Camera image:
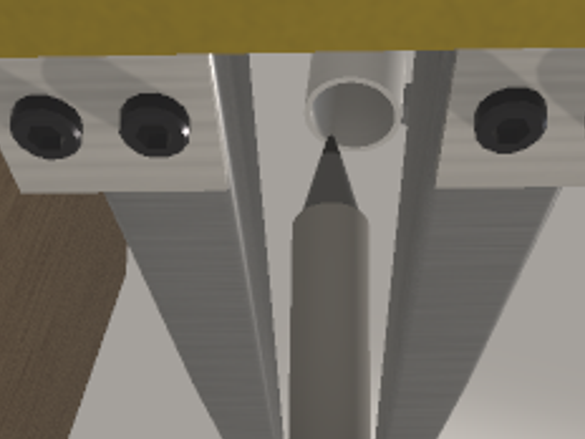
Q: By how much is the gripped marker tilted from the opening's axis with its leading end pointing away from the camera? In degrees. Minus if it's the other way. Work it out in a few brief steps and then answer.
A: If it were straight, the gripped marker would be seen about 48° from end-on
It's seen about 49° from end-on
Its tail end leans 49 - 48 = 1° away from the camera, so its leading end points toward the camera
=> -1
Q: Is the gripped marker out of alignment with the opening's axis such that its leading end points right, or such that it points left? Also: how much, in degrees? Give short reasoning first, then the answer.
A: Leading end at (331, 138)
50 mm back along its center line: (329, 349)
If it were straight, that would be at (307, 344)
The difference has a component of 22.7 px right
At about 5.07 px/mm, that's 22.7 / 5.07 = 4.5 mm
Its tail end leans asin(4.5 / 50) = 5° that way, so its leading end points left
=> left, 5 deg
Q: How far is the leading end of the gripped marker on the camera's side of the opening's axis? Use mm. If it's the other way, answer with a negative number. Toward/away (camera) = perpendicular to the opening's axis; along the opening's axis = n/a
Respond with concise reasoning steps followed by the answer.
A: Leading end at (331, 138), opening at (352, 116)
Gap along the axis ≈ 9.2 mm
Pushed straight in, it lands at (335, 103)
Its miss has a component of 10.8 px toward the camera
Scale that way ≈ 3.55 px/mm
Offset = 10.8 / 3.55 = 3.0 mm
=> 3.0
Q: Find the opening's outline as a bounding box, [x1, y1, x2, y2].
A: [310, 82, 394, 147]
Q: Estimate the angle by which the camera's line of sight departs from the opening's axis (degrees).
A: 47 deg
